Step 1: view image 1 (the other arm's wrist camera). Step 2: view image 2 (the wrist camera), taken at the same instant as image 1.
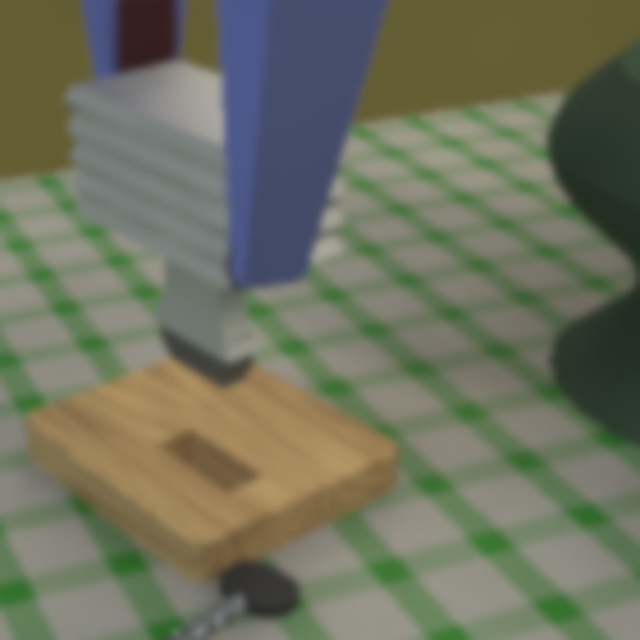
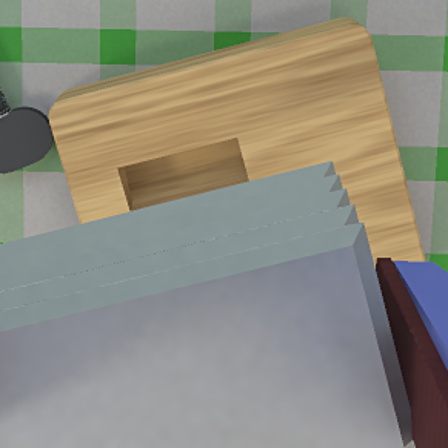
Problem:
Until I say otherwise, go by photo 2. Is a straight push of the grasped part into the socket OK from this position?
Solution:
Yes. It's lined up and straight, so push it straight in.
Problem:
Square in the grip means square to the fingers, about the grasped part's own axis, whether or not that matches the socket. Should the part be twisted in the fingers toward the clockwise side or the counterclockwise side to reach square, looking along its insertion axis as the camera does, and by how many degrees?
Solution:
the clockwise side, 16 degrees
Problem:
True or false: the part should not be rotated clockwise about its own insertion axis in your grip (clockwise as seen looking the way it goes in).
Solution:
False
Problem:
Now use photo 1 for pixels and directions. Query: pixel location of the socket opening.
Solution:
(209, 459)
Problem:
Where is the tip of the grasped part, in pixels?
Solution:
(206, 368)
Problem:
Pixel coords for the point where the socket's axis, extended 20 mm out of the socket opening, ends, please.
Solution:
(206, 367)
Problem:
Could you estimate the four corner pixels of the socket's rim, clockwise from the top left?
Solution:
(155, 444), (191, 429), (264, 476), (228, 492)
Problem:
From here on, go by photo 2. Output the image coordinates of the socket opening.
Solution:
(183, 175)
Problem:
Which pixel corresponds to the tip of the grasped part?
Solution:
(183, 215)
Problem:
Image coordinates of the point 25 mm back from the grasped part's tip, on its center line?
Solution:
(180, 285)
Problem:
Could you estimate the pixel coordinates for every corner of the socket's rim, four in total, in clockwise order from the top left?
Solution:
(117, 168), (237, 137), (249, 182), (130, 212)
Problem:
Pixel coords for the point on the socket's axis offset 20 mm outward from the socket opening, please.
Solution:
(181, 216)
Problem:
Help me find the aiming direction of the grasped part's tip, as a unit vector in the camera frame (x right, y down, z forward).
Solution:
[0.02, -0.16, 0.99]
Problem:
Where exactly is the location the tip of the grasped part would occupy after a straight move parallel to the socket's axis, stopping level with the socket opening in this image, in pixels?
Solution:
(184, 175)
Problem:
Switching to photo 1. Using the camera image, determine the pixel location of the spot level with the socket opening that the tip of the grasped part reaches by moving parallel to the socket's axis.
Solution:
(208, 459)
